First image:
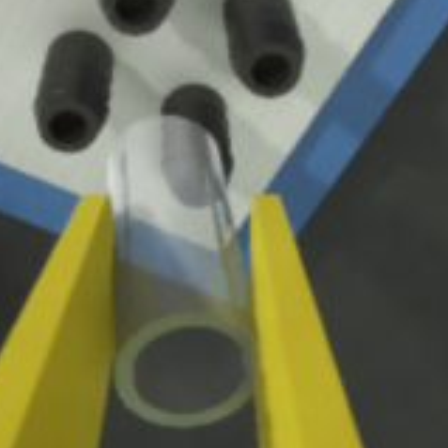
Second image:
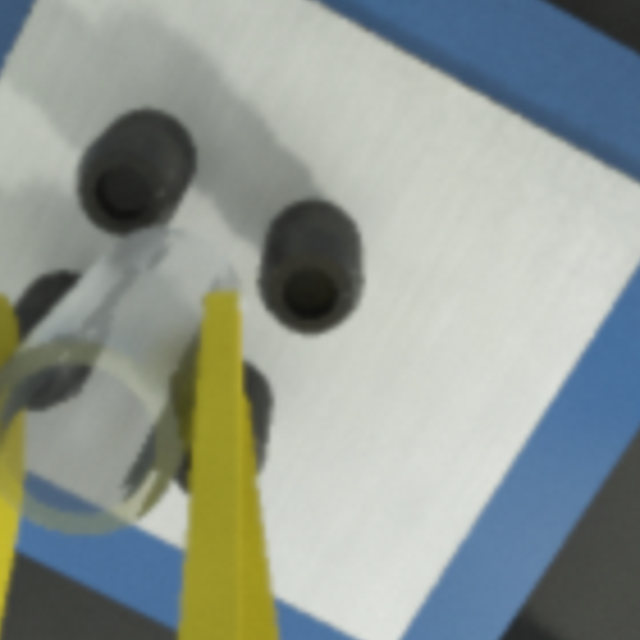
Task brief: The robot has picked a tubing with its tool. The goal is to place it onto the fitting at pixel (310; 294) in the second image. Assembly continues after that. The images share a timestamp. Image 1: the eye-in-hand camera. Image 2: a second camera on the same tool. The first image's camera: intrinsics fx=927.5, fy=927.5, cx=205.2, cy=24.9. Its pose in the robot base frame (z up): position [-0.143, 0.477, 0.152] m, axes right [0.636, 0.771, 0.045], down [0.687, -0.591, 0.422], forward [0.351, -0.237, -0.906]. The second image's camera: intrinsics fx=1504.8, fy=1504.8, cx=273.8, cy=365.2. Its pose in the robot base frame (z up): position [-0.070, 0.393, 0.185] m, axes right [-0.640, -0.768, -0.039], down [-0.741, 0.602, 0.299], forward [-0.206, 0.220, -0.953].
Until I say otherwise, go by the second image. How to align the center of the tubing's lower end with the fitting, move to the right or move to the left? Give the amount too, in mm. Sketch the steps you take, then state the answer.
Leading end at (166, 303), fitting at (310, 294)
Gap along the axis ≈ 8.1 mm
Pushed straight on, it lands at (174, 282)
Its miss has a component of 135.0 px to the left
Scale that way ≈ 9.72 px/mm
Offset = 135.0 / 9.72 = 13.9 mm
So: 13.9 mm right

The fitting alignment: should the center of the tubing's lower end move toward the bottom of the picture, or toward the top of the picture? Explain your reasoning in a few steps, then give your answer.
Leading end at (166, 303), fitting at (310, 294)
Gap along the axis ≈ 8.1 mm
Pushed straight on, it lands at (174, 282)
Its miss has a component of 10.0 px toward the top of the picture
Scale that way ≈ 9.44 px/mm
Offset = 10.0 / 9.44 = 1.1 mm
So: Down
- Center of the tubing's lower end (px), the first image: (164, 162)
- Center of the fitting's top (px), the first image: (68, 127)
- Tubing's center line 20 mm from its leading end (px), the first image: (175, 254)
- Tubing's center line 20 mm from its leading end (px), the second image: (126, 364)
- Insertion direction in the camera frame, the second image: [0.04, -0.30, 0.95]
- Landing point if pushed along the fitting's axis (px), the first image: (163, 131)
